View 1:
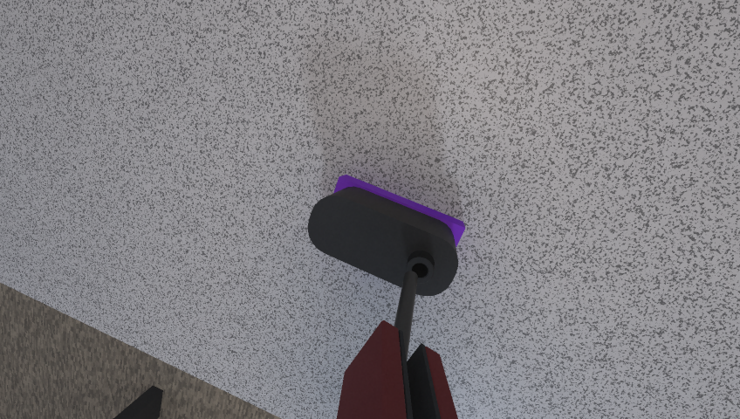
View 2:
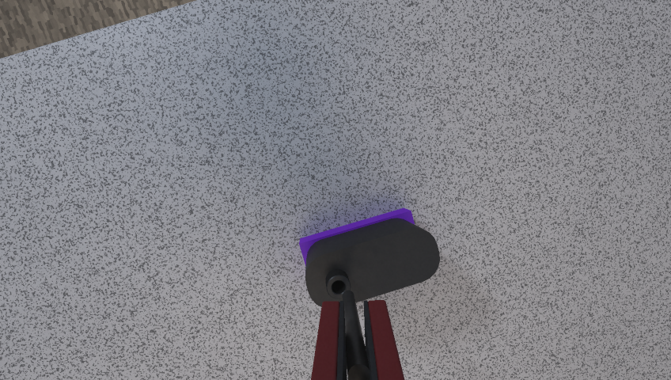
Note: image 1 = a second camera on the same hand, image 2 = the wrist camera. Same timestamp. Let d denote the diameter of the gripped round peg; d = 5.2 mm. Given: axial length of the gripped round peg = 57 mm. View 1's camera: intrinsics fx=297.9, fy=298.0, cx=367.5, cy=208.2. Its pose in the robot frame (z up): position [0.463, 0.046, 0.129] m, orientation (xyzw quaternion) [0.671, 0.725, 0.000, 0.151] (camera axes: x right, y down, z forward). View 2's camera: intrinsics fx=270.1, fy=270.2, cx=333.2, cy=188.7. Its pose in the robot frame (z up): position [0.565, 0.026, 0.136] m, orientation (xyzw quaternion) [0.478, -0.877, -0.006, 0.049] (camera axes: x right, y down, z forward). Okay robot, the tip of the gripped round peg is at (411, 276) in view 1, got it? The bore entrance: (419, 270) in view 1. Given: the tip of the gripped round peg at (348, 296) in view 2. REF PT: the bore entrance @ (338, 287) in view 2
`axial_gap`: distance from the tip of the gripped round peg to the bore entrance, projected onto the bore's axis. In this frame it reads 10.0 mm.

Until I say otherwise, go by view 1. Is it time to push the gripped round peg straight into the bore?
No. Swing the gripped round peg's tail end 10 degrees toward the camera, pivoting on its tip. Shift the gripped round peg 2.9 mm right and 1.3 mm away from the camera. Then push it straight in.
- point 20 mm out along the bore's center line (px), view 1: (416, 294)
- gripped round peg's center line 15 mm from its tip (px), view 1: (406, 302)
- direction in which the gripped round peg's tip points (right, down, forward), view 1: [0.23, -0.37, 0.90]
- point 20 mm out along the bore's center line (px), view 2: (343, 309)
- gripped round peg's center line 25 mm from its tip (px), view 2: (351, 319)
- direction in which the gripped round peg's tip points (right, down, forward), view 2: [0.01, 0.09, 1.00]
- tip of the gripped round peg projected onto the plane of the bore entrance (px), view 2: (345, 286)
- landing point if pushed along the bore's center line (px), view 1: (413, 266)
